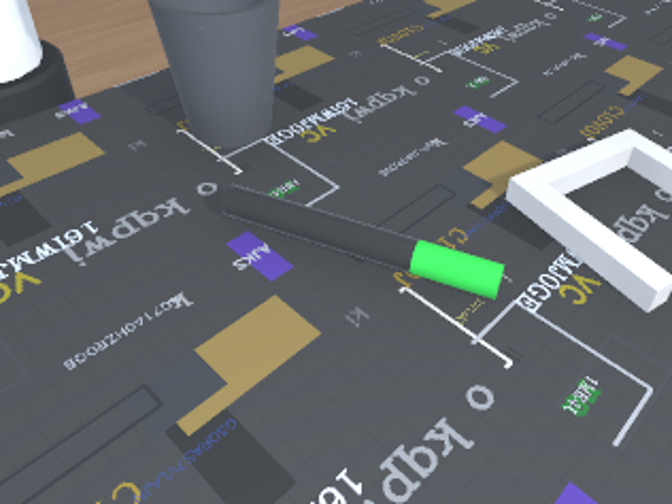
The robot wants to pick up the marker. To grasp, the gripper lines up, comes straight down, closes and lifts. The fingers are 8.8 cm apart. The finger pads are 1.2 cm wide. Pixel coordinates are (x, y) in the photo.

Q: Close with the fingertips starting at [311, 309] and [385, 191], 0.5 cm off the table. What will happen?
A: It's held firmly, and lifts cleanly.
